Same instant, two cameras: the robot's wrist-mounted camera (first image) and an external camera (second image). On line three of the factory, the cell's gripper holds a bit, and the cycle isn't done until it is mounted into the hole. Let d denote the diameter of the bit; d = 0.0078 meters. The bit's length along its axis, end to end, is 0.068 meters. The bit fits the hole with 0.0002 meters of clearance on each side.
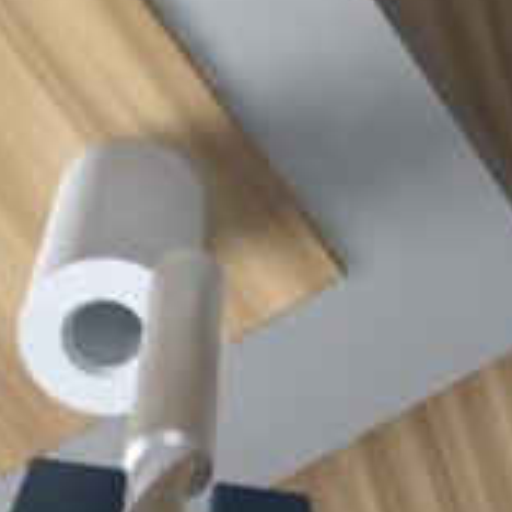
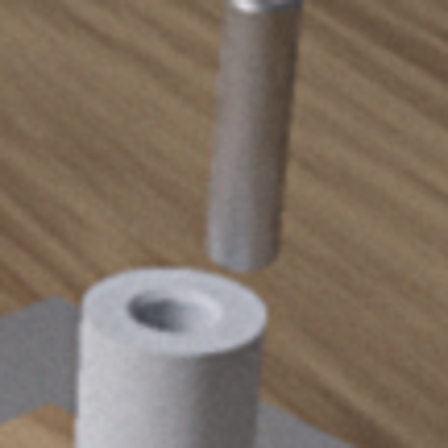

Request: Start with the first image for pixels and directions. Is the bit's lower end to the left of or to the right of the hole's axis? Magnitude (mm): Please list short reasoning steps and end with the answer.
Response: Leading end at x=188, y=276, hole at x=106, y=338
Gap along the axis ≈ 1.6 mm
Pushed straight in, it lands at x=189, y=269
Its miss has a component of 71.6 px right
Scale that way ≈ 9.4 px/mm
Offset = 71.6 / 9.4 = 7.6 mm
Answer: Right, 7.6 mm
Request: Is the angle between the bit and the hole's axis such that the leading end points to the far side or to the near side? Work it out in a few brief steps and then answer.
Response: If it were straight, the bit would be seen about 29° from end-on
It's seen about 33° from end-on
Its tail end leans 33 - 29 = 4° to the far side, so its leading end points to the near side
Answer: Near side
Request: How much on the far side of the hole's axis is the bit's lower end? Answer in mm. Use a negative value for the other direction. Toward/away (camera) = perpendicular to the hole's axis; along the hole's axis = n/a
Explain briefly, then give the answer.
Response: The first image: leading end at x=188, y=276, hole at x=106, y=338
The second image: leading end at x=241, y=256, hole at x=174, y=310
Let g be the gap along the axis, d the offset away from the first image's camera, and s the offset to the right in the first image
s ≈ 7.6 mm
In the first image it looks -7.6 mm out along the axis: 0.52 g + 0.85 d - 0.04 s = -7.6
In the second image it looks 6.1 mm out along the axis: 0.89 g - 0.46 d + 0.04 s = 6.1
Solving: g = 1.6 mm, d = -9.5 mm
Answer: -9.5
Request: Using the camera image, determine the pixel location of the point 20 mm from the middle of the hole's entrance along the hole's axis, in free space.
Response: x=85, y=448
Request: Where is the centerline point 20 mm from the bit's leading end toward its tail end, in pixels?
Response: x=175, y=395
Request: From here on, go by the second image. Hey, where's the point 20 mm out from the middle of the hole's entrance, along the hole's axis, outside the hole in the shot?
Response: x=185, y=131
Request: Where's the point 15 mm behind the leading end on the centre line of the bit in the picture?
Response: x=252, y=130
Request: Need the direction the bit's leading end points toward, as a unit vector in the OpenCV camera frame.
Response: [-0.06, 0.81, 0.59]
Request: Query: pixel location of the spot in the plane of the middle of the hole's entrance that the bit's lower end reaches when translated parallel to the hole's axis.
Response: x=240, y=270
